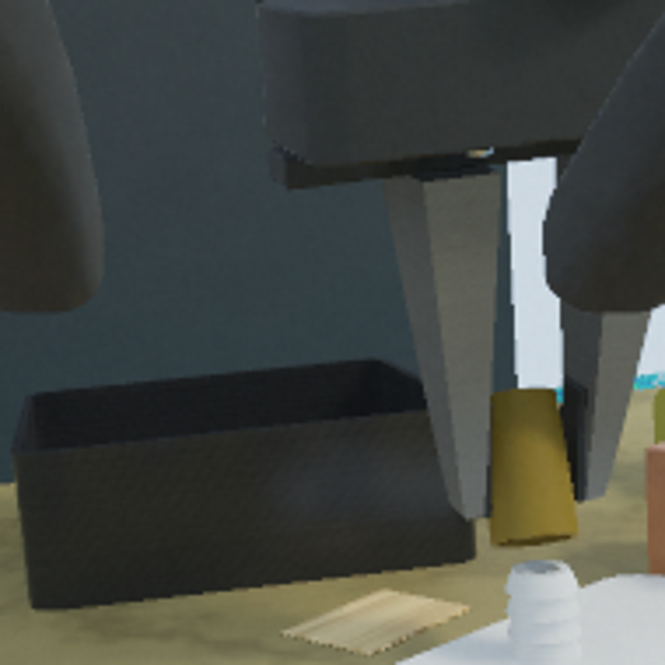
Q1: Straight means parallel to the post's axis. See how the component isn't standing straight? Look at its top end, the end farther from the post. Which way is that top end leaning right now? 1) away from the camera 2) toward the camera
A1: 1

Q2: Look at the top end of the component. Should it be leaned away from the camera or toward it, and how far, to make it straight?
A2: Toward the camera, 22 degrees

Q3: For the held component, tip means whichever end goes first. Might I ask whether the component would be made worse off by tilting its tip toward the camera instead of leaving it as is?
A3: Yes

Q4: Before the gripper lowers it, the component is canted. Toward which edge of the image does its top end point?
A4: Left

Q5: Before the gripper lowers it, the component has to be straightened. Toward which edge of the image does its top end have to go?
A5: Right

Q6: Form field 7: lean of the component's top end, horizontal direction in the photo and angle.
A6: Left, 6°
